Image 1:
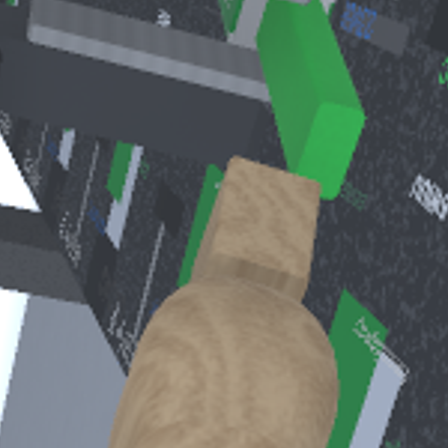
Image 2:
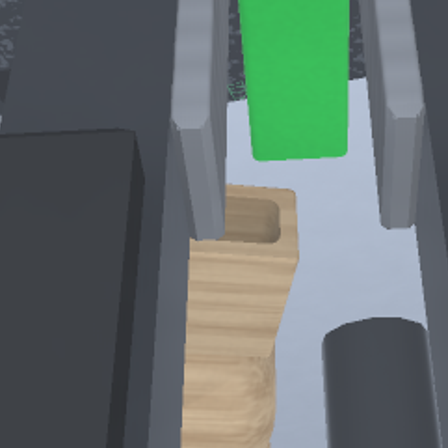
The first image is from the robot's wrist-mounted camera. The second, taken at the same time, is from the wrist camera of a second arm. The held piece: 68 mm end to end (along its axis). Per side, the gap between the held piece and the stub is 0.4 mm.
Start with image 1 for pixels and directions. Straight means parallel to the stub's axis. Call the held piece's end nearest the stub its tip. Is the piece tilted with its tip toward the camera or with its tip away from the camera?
It's tilted 7° with its tip toward the camera.
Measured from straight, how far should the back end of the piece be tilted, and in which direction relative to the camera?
7°, toward the camera
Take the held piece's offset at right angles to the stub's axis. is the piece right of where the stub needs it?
no
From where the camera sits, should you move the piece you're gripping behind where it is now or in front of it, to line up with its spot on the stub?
In front
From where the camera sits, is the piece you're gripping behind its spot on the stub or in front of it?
Behind
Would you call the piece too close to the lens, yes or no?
No
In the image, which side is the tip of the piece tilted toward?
Right
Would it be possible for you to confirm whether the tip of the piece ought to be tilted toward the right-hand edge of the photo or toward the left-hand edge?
It ought to be tilted toward the left-hand edge.
